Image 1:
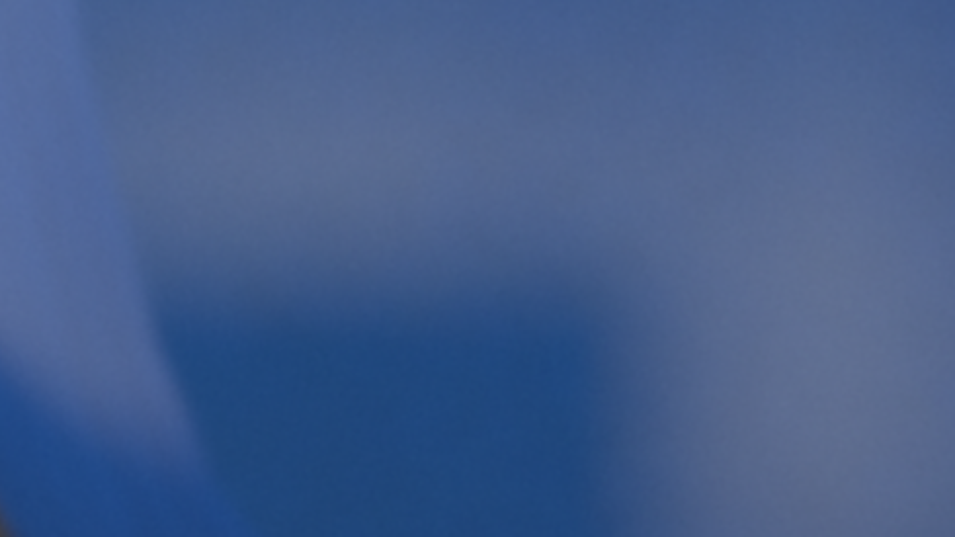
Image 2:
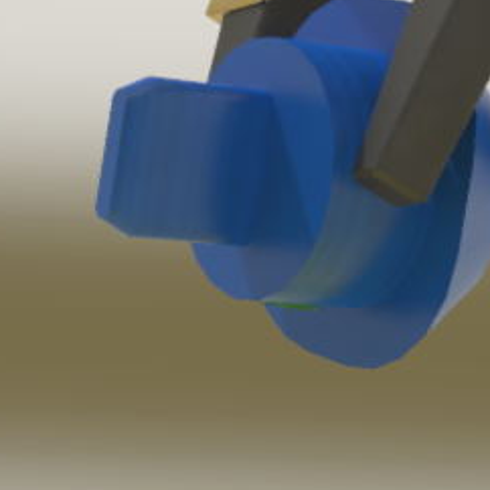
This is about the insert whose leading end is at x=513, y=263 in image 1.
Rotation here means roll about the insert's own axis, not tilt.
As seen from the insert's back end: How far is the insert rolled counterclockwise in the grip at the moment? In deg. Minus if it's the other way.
15

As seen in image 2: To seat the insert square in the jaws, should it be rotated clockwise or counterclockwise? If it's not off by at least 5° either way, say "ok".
counterclockwise

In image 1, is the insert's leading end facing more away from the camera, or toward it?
away

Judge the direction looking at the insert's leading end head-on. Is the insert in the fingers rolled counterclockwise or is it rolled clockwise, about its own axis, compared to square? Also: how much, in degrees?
15° clockwise
